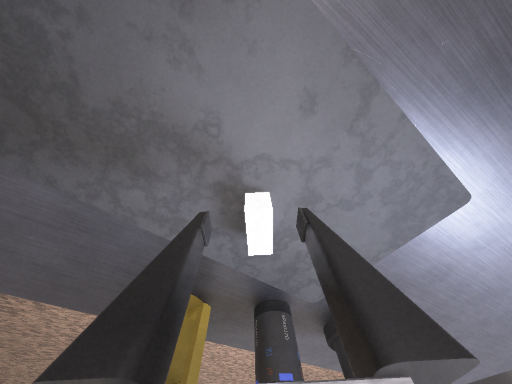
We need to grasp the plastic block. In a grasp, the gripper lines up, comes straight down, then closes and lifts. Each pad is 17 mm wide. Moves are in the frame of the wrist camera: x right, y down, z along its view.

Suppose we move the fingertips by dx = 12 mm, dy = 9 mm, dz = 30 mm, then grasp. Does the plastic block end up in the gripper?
Yes.

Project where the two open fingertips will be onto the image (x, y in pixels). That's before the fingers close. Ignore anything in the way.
[233, 225] and [302, 222]
